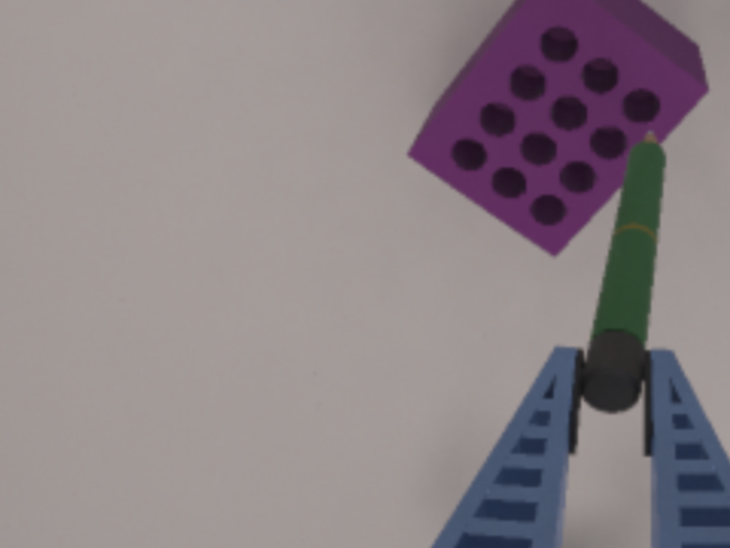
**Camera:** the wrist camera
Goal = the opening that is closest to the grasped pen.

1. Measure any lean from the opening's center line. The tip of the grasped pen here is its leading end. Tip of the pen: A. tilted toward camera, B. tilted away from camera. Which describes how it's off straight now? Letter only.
B
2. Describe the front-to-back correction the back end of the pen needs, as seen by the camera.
Leaning away from the camera
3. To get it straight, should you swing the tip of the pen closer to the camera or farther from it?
closer
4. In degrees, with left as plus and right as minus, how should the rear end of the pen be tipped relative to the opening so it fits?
-4°
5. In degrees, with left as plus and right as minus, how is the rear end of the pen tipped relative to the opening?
+4°
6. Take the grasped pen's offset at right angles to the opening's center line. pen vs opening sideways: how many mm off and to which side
3.0 mm, right
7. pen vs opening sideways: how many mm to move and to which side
3.0 mm, left
